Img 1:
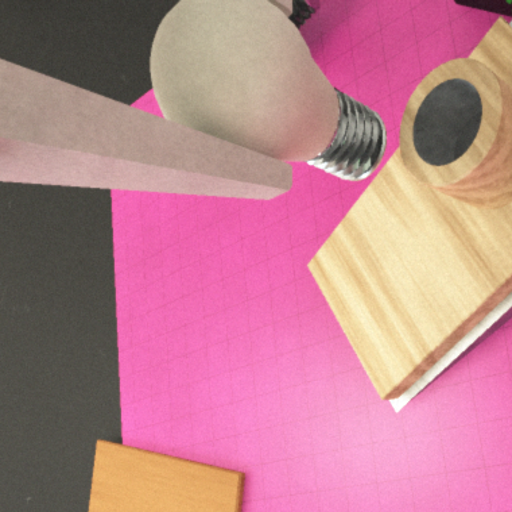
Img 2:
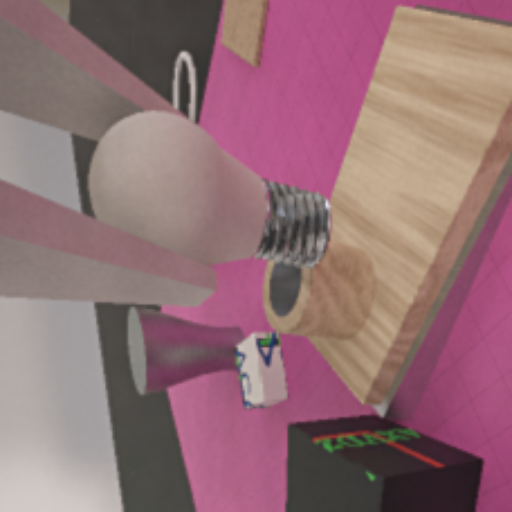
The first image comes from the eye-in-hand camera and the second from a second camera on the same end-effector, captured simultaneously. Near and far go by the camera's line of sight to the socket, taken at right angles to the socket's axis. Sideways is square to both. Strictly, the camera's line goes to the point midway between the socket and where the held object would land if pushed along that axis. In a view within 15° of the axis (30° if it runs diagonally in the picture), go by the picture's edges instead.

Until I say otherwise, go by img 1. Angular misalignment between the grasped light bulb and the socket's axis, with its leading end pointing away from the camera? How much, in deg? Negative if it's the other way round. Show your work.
If it were straight, the grasped light bulb would be seen about 47° from end-on
It's seen about 45° from end-on
Its rear end leans 47 - 45 = 2° toward the camera, so its leading end points away from the camera
Answer: 2
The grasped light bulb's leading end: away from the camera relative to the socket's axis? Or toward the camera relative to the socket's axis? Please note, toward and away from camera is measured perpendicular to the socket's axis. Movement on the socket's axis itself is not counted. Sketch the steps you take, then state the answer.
Img 1: leading end at (361, 146), socket at (445, 122)
Img 2: leading end at (315, 232), socket at (284, 283)
Let g be the gap along the axis, d the offset away from img 1's camera, and s the offset downward in img 1
s ≈ 10.8 mm
In img 1 it looks 12.3 mm out along the axis: 0.66 g + 0.75 d - 0.06 s = 12.3
In img 2 it looks -4.5 mm out along the axis: 0.88 g - 0.48 d - 0.01 s = -4.5
Solving: g = 3.0 mm, d = 14.6 mm
Answer: away
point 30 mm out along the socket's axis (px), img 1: (323, 45)
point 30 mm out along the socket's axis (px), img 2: (154, 258)
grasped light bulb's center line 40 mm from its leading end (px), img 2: (99, 183)
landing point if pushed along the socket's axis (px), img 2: (327, 235)
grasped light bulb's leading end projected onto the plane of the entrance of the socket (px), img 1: (371, 151)
